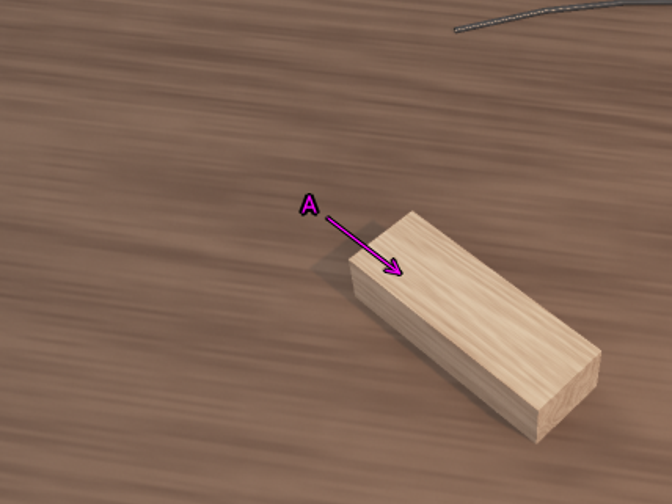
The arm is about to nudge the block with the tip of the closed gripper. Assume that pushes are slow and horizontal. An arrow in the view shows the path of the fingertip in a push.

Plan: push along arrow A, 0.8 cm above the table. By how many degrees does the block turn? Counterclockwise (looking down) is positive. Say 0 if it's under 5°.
0
